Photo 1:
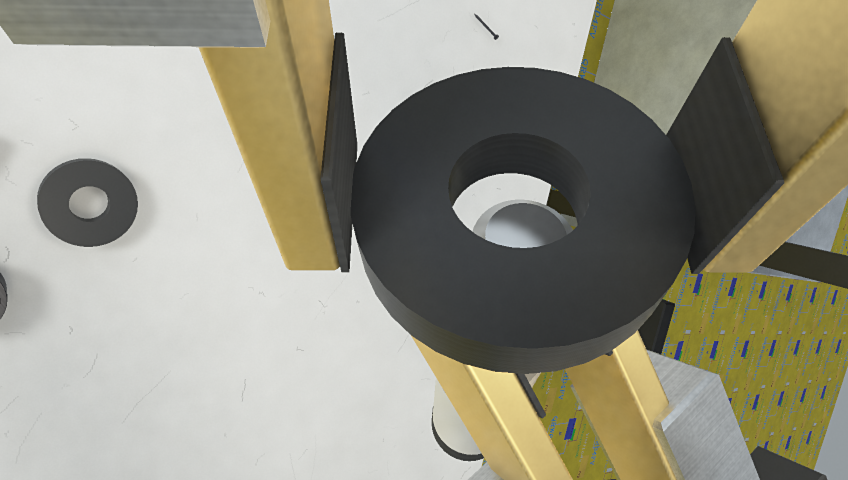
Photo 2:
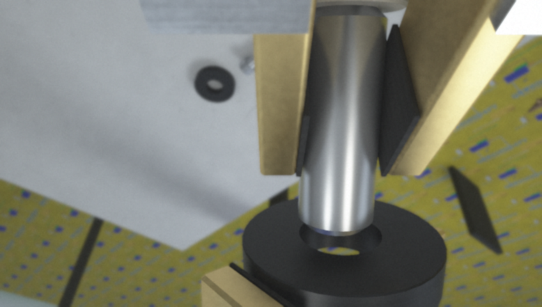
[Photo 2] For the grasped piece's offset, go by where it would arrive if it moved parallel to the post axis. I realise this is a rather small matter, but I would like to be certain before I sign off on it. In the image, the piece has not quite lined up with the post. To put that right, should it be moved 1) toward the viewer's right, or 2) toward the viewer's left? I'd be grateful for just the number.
2
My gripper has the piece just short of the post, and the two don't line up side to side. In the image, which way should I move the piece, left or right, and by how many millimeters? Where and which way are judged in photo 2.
Left, 1 mm
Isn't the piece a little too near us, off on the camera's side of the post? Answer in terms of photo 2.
No
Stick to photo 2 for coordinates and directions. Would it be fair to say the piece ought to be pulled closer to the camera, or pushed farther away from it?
pulled
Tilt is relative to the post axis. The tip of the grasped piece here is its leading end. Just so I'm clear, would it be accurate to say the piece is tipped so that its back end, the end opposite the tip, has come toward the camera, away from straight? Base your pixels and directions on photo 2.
No
